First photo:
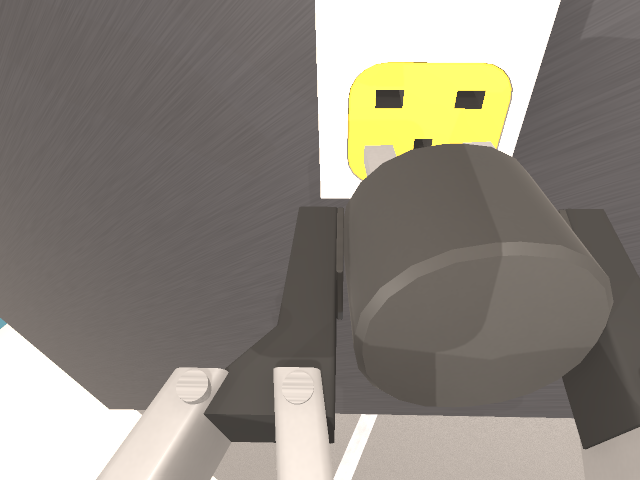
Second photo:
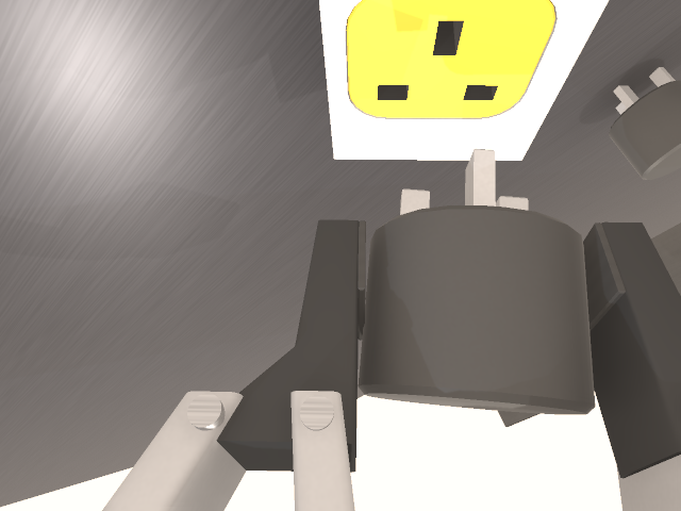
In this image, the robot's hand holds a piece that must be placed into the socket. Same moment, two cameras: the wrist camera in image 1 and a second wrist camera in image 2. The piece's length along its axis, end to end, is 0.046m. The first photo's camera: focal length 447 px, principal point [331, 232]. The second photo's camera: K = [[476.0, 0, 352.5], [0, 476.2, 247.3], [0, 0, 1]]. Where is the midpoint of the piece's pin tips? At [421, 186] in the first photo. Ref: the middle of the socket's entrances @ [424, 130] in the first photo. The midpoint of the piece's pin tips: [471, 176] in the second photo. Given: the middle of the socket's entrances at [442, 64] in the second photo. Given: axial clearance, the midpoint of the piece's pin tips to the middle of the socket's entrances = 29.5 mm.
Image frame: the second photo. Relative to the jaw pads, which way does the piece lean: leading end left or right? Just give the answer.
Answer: right
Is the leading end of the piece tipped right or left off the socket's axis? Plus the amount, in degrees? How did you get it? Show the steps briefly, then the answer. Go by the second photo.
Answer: Leading end at [471, 176]
30 mm back along its center line: [470, 316]
If it were straight, that would be at [484, 313]
The difference has a component of 14.6 px left
At about 5.44 px/mm, that's 14.6 / 5.44 = 2.7 mm
Its tail end leans asin(2.7 / 30) = 5° that way, so its leading end points right
Answer: right, 5 deg
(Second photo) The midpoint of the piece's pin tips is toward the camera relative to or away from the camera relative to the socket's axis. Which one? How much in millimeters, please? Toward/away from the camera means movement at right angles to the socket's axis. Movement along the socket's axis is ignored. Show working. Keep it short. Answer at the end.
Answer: The second photo: leading end at [471, 176], socket at [442, 64]
The first photo: leading end at [421, 186], socket at [424, 130]
Let g be the gap along the axis, d the offset away from the second photo's camera, and s the offset to the right in the second photo
s ≈ 4.3 mm
In the second photo it looks 23.1 mm out along the axis: 0.72 g + 0.69 d - 0.02 s = 23.1
In the first photo it looks 12.4 mm out along the axis: 0.51 g - 0.85 d - 0.1 s = 12.4
Solving: g = 29.6 mm, d = 2.7 mm
Answer: away, 2.7 mm
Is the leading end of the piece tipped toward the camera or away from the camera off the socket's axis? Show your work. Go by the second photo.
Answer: Leading end at [471, 176]
30 mm back along its center line: [470, 316]
If it were straight, that would be at [484, 313]
The difference has a component of 2.2 px away from the camera
At about 1.41 px/mm, that's 2.2 / 1.41 = 1.6 mm
Its tail end leans asin(1.6 / 30) = 3° that way, so its leading end points toward the camera
Answer: toward
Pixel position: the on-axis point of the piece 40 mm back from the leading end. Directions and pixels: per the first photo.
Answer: [470, 313]
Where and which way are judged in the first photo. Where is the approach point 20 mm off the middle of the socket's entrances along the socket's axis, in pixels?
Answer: [434, 169]
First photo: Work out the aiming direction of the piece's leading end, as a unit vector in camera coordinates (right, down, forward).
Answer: [-0.05, -0.62, 0.78]
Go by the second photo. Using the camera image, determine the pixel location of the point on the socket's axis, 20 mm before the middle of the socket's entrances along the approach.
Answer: [447, 134]
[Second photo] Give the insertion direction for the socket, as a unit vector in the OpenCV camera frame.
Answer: [0.02, -0.92, 0.40]
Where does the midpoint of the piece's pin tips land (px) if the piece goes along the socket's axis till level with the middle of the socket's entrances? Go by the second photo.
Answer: [461, 69]
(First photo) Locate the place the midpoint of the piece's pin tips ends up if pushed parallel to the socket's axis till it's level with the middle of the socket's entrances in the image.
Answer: [408, 125]
